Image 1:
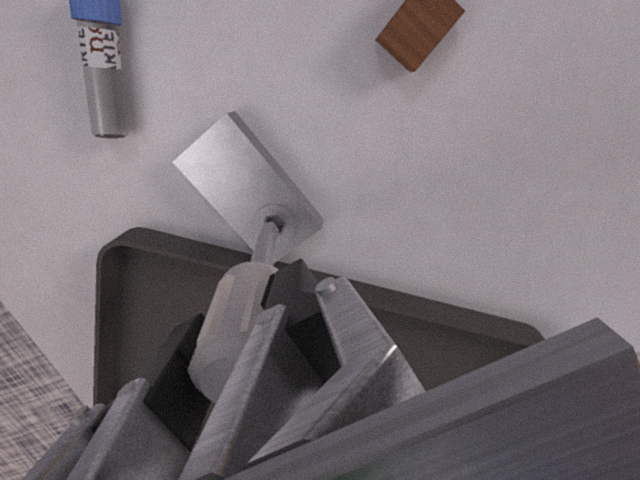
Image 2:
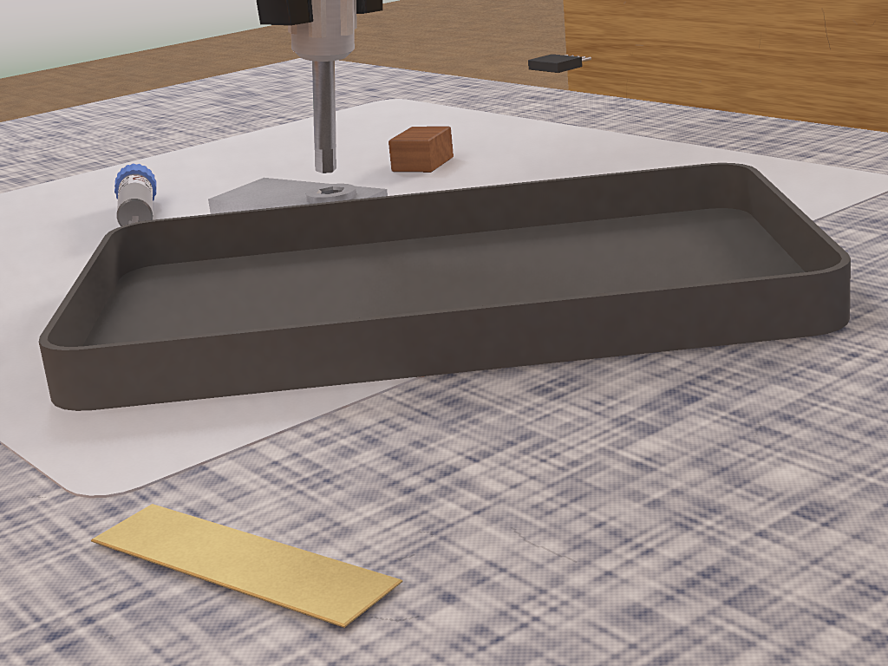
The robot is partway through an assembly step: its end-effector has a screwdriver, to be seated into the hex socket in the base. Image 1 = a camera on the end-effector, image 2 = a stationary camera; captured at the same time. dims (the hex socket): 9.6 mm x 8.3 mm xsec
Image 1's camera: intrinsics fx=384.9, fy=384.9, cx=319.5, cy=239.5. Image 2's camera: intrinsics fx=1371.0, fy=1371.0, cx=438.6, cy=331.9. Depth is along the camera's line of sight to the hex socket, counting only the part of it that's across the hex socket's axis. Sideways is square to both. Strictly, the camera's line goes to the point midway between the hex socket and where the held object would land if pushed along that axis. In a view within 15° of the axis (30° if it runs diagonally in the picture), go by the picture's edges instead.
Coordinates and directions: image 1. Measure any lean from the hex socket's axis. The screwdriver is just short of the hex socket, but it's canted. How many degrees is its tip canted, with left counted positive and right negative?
+7°

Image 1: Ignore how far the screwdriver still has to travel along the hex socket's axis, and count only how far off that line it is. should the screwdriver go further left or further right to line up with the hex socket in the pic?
further right

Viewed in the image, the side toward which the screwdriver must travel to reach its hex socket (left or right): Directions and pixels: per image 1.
Right

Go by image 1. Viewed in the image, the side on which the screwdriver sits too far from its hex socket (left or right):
Left

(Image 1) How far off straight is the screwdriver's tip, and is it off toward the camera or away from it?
2°, toward the camera

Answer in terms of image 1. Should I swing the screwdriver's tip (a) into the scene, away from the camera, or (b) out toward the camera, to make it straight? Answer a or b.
a

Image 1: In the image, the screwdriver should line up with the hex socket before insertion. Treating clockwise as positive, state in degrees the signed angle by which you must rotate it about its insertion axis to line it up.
-8°

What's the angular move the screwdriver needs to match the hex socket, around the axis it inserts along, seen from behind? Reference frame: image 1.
8 degrees counterclockwise
